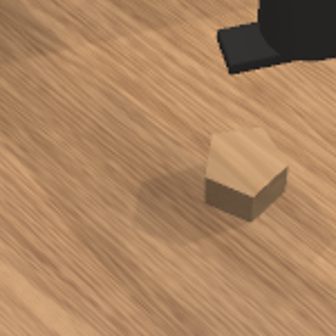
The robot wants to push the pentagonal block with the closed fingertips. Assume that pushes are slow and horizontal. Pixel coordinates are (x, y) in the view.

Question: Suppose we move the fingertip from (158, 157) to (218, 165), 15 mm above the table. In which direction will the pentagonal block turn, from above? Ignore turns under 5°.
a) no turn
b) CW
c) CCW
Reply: a
